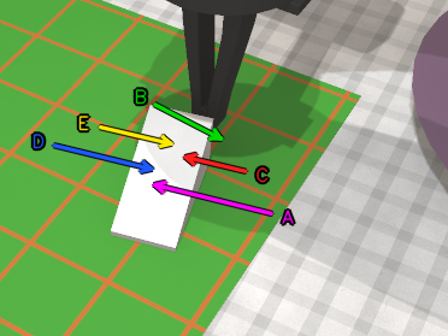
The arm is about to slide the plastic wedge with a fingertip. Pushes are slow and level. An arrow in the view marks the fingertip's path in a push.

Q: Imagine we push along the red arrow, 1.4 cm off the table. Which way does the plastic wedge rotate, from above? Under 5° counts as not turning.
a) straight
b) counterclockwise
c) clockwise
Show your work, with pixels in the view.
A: The push goes from [245, 171] to [185, 157].
In the view, it goes mostly left.
The center of mass is at [167, 170].
The push's line passes above the center of mass.
Pushing left, above the center of mass, turns it counterclockwise.
Answer: b
